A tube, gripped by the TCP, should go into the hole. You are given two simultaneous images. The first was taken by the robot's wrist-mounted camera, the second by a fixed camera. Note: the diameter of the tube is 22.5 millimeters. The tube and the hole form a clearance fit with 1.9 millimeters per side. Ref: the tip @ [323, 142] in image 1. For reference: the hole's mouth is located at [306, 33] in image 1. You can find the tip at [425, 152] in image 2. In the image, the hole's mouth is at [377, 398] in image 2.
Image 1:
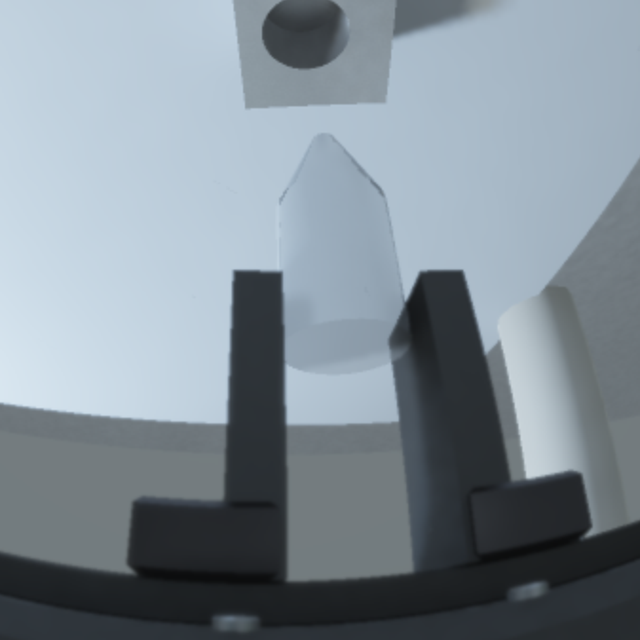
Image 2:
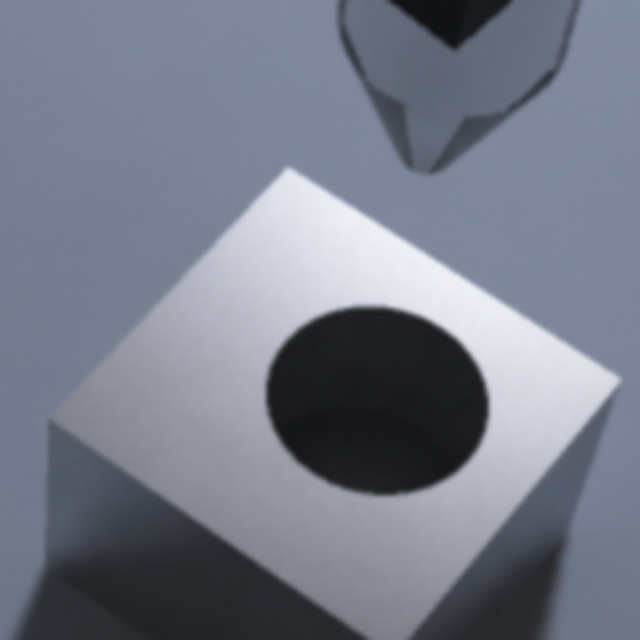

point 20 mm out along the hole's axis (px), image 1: [311, 71]
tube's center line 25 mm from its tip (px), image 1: [333, 228]
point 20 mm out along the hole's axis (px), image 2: [398, 301]
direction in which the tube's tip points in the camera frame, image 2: [-0.05, 0.54, 0.84]
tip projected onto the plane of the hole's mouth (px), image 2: [372, 400]
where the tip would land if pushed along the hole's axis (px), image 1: [308, 34]
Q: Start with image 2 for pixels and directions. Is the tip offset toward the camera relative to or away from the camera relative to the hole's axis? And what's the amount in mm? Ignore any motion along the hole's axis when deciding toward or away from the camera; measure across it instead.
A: 0.4 mm toward
